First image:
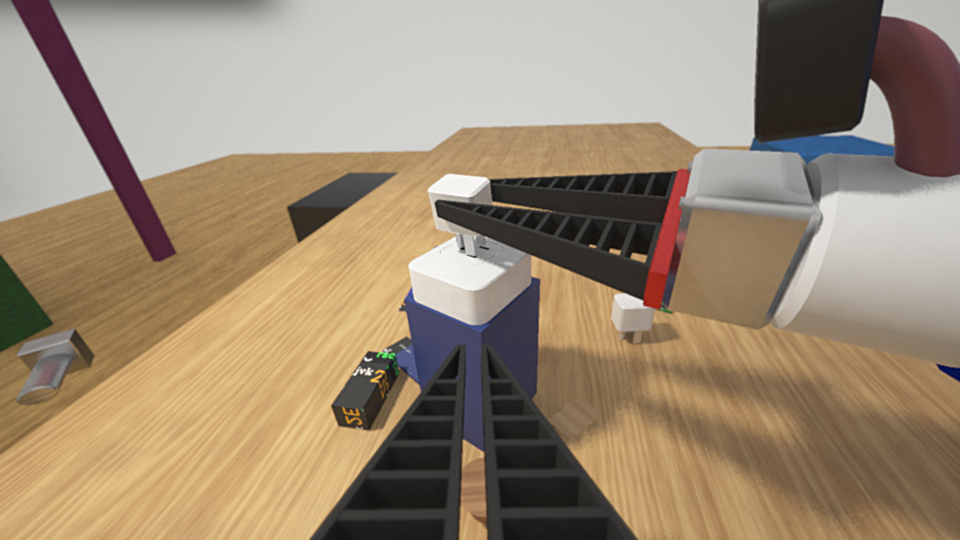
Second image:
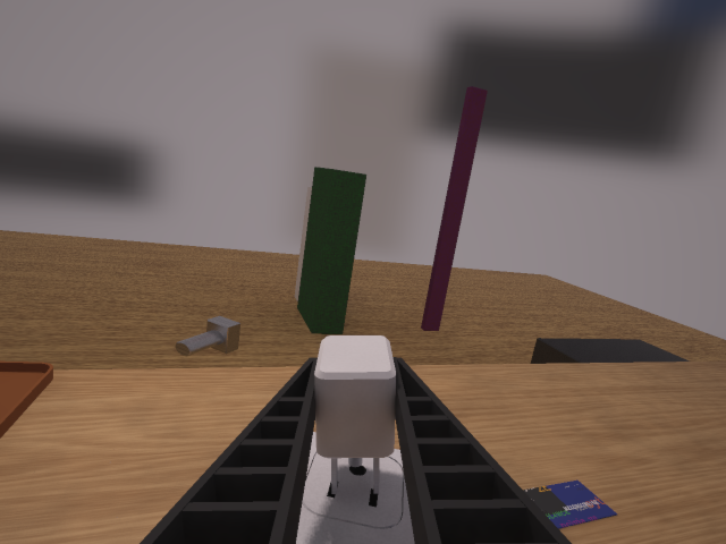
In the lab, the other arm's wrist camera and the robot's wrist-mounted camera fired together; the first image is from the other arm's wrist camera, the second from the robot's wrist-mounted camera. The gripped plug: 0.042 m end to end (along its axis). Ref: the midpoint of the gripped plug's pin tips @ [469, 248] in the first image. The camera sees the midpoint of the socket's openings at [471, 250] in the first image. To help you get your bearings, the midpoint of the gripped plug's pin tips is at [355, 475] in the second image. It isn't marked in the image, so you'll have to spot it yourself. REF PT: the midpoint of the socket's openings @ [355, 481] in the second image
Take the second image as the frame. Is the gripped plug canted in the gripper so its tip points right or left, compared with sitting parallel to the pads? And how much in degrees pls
0°

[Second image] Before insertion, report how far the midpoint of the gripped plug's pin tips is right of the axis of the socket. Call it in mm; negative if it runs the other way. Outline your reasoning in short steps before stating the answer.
Tip at [355, 475], socket at [355, 481]
Gap along the axis ≈ 1.2 mm
Pushed straight in, it lands at [354, 478]
Its miss has a component of 1.1 px left
Scale that way ≈ 3.15 px/mm
Offset = 1.1 / 3.15 = 0.3 mm
Answer: -0.3

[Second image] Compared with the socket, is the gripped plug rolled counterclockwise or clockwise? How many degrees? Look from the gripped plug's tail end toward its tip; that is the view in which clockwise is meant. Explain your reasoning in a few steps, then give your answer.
Across its tip, its midline runs from [333, 475] to [377, 475]
Matched to the socket, that would run from [333, 473] to [377, 477]
So it's rolled about 8° counterclockwise
Answer: Counterclockwise, 8°

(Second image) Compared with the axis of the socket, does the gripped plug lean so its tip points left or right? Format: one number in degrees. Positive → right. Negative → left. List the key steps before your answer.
Tip at [355, 475]
30 mm back along its center line: [355, 390]
If it were straight, that would be at [369, 390]
The difference has a component of 14.4 px left
At about 3.3 px/mm, that's 14.4 / 3.3 = 4.4 mm
Its tail end leans asin(4.4 / 30) = 8° that way, so its tip points right
Answer: 8

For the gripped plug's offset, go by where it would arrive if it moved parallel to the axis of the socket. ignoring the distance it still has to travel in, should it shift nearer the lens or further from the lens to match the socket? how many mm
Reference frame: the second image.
nearer the lens, 1.3 mm

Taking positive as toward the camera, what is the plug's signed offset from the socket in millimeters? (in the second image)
-1.3 mm
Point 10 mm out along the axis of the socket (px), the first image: [470, 235]
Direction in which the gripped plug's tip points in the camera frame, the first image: [0.12, 0.80, 0.59]
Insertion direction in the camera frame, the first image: [0.05, 0.87, 0.49]
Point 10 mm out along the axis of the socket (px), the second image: [360, 454]
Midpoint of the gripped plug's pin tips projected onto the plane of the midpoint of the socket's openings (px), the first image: [469, 249]
